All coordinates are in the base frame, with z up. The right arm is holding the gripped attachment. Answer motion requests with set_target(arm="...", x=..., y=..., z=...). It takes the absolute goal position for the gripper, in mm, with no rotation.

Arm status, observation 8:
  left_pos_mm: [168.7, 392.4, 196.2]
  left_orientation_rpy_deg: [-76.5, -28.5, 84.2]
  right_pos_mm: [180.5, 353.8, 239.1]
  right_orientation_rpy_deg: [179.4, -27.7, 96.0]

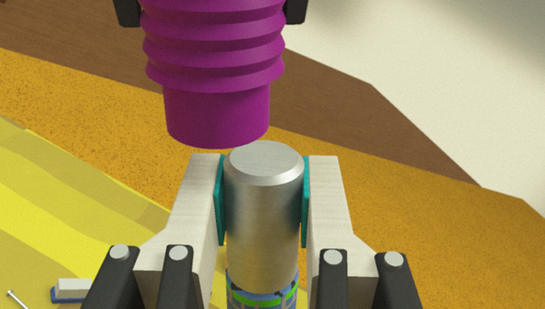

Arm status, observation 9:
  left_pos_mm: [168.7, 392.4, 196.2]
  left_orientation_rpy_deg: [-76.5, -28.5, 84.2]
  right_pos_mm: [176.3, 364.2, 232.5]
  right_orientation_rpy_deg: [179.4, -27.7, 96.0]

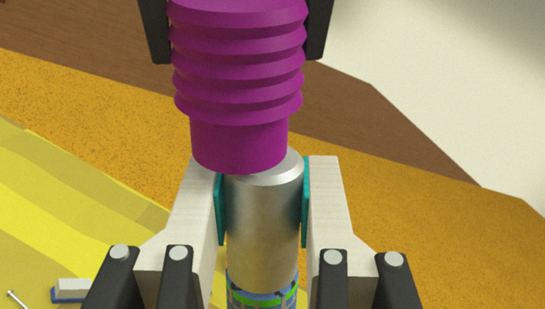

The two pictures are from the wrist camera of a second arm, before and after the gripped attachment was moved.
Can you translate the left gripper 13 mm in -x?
set_target(arm="left", x=155.7, y=392.4, z=196.2)
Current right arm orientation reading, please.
[179.4, -27.7, 96.0]
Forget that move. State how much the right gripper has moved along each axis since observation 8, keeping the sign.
[-4.2, 10.4, -6.6]
